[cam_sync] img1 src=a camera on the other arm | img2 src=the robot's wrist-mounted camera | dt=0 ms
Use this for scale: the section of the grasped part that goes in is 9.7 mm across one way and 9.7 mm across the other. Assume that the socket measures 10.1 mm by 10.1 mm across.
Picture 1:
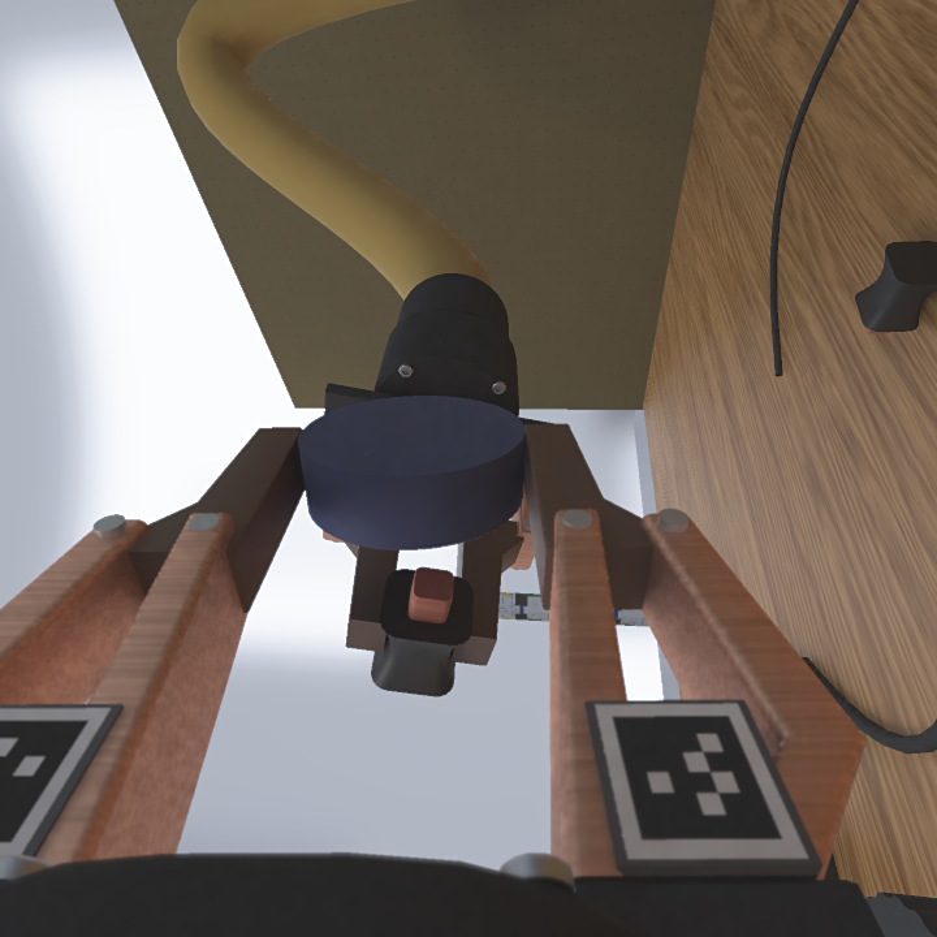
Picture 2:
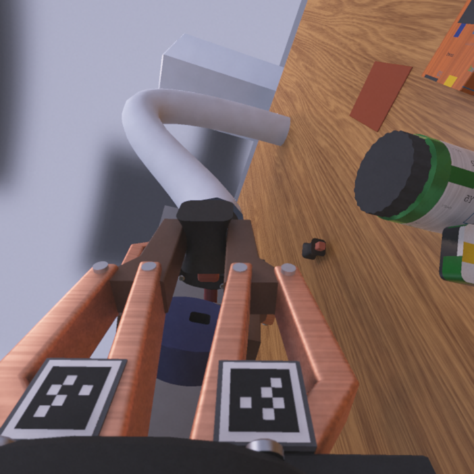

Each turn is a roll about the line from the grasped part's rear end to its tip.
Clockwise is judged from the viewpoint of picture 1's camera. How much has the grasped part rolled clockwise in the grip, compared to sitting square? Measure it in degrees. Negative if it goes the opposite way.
0
